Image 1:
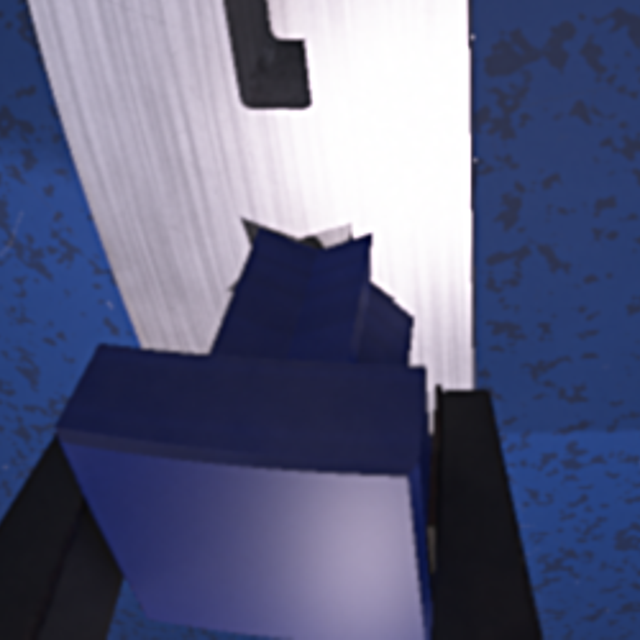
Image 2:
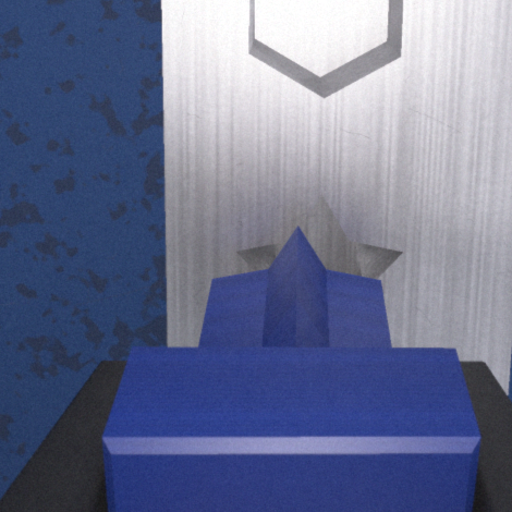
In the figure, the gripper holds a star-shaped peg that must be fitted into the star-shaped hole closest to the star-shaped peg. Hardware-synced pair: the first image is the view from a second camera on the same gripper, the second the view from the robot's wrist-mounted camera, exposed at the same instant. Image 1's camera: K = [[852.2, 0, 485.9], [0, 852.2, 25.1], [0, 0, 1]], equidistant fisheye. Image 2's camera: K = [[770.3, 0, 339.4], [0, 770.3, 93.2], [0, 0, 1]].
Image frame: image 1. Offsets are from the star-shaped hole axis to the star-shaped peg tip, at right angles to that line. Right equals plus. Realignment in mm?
-3.1 mm
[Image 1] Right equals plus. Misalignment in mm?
3.1 mm
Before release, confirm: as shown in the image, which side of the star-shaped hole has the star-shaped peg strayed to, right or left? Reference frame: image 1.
Right
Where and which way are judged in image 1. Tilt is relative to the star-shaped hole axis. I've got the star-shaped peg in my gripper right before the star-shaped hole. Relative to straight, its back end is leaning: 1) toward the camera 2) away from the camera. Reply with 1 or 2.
1
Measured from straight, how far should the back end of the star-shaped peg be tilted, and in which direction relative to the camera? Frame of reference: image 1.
8°, away from the camera
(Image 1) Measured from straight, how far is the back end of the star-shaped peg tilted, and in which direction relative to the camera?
8°, toward the camera
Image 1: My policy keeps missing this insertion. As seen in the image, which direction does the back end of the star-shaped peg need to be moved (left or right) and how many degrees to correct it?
Right, 2 degrees
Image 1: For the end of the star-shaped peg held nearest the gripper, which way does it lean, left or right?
left
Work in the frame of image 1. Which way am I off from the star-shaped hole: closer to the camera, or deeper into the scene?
Closer to the camera.
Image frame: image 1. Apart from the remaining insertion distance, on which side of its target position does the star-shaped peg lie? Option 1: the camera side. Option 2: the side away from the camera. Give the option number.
1
